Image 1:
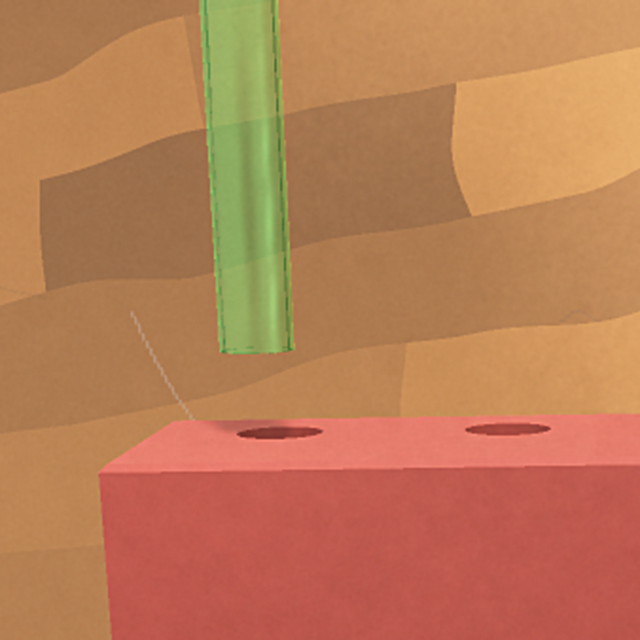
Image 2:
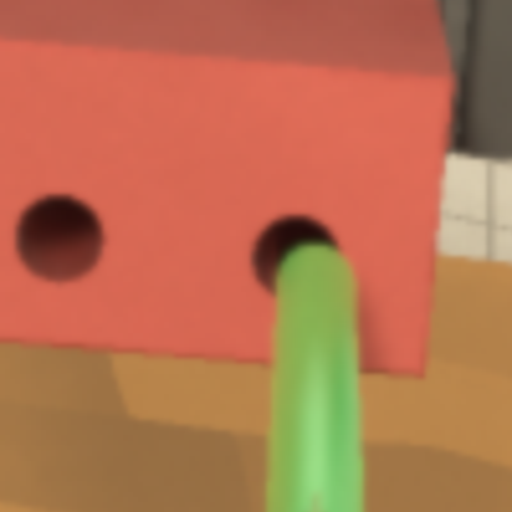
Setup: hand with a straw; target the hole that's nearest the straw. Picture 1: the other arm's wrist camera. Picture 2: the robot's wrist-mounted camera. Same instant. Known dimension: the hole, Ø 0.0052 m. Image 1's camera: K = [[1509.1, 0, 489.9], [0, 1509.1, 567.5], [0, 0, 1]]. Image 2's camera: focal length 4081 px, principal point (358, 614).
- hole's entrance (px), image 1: (280, 432)
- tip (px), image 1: (257, 350)
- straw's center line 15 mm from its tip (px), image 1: (243, 88)
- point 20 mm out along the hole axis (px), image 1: (262, 86)
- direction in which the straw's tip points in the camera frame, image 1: [0.02, 0.97, 0.23]
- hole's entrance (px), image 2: (296, 258)
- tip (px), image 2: (316, 283)
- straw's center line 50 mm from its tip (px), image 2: (315, 505)
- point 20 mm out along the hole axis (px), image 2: (294, 330)
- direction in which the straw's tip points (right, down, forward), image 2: [-0.01, -0.28, 0.96]
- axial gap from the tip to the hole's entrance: 5 mm
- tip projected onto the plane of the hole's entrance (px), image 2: (316, 266)
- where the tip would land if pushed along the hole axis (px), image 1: (261, 432)

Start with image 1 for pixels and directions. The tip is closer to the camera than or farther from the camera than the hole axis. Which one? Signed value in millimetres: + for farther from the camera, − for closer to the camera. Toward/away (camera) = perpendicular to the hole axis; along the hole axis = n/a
1

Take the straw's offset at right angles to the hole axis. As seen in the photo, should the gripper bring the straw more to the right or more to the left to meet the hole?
It should bring it more to the right.

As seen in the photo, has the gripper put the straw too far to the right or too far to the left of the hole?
It has put it too far to the left.
